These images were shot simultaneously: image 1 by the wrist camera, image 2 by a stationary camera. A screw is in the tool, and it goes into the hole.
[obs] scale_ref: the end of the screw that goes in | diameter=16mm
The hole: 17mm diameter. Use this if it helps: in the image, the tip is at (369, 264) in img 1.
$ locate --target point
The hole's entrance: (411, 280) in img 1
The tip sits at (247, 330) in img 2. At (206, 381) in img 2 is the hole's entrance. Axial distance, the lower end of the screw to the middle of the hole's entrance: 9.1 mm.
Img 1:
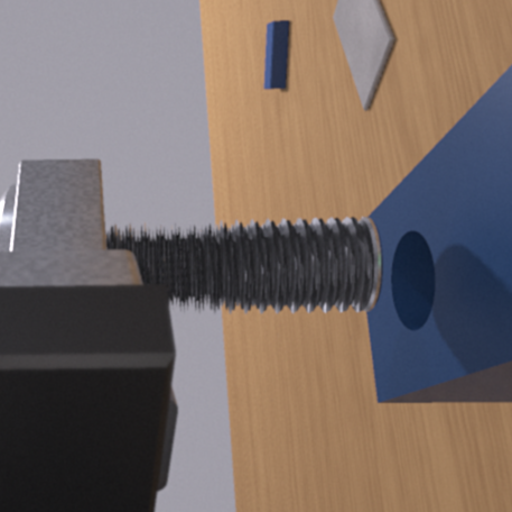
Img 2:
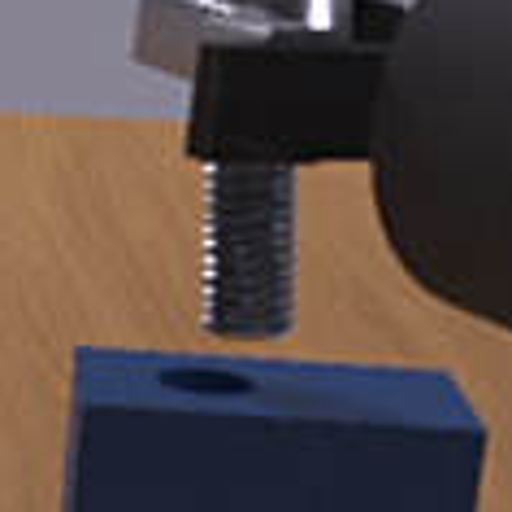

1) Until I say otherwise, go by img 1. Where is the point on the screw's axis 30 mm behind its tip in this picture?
(183, 267)

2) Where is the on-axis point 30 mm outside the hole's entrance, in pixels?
(233, 283)

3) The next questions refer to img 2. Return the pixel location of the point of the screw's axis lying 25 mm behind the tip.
(251, 182)

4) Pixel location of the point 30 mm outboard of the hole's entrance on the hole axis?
(224, 206)

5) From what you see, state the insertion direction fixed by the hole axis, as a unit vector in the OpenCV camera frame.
[-0.05, 0.95, 0.32]

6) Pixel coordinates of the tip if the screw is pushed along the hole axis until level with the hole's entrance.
(242, 382)

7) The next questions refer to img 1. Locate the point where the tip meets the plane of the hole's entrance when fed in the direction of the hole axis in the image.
(426, 263)

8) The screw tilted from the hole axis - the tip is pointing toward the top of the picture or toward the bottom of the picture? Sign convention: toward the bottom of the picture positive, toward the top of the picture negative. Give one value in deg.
0

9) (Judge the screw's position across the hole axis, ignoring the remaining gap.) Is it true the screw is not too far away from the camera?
Yes

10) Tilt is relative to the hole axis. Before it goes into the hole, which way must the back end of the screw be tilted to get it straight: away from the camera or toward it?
The back end must be tilted 5° toward the camera.

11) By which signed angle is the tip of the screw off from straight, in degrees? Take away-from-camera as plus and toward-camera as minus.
-5°

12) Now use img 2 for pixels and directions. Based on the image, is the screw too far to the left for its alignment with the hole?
No

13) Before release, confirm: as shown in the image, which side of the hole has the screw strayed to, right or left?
Right
